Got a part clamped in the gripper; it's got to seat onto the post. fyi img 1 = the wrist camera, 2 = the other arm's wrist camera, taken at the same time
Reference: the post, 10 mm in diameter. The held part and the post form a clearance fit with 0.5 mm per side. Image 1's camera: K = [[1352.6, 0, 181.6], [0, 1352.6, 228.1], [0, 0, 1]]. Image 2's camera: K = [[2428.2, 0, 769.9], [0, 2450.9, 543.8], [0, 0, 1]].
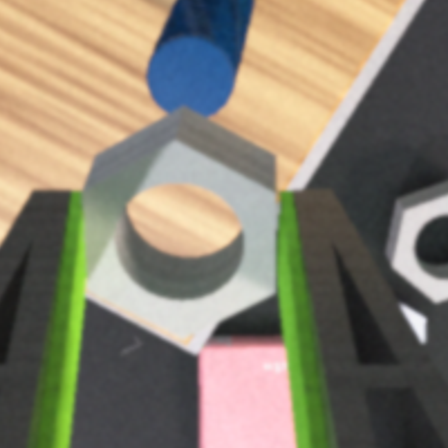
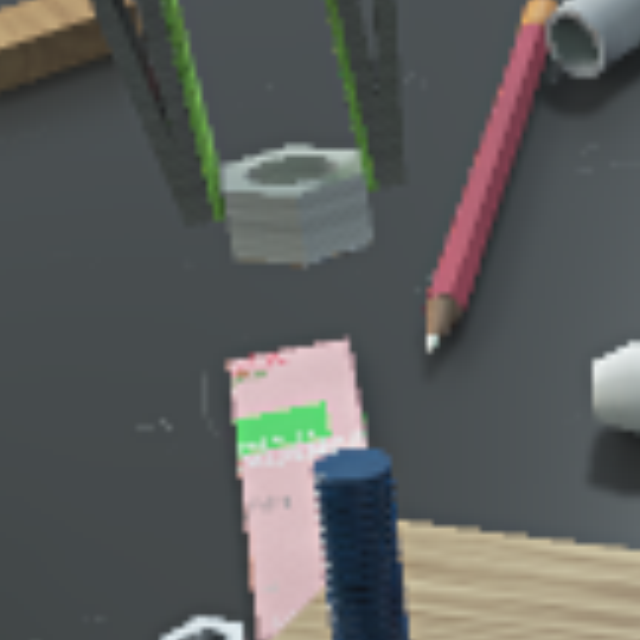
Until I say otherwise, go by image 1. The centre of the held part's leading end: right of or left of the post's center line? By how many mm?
Right, 3.3 mm

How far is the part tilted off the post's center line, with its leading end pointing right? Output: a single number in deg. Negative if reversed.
-2

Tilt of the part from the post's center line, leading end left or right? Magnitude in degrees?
Left, 2°

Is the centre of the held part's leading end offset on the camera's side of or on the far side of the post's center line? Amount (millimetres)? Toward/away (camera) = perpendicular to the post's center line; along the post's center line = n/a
Far side, 1.6 mm
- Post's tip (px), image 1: [189, 78]
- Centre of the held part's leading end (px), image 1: [187, 201]
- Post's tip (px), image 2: [351, 463]
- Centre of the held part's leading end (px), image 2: [302, 240]
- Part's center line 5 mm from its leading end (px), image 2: [296, 199]
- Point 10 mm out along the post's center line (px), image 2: [342, 387]
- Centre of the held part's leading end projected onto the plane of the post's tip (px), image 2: [327, 457]
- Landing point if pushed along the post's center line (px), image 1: [214, 101]

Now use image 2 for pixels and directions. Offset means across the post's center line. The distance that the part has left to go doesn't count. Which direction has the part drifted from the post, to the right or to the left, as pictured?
It has drifted to the left.
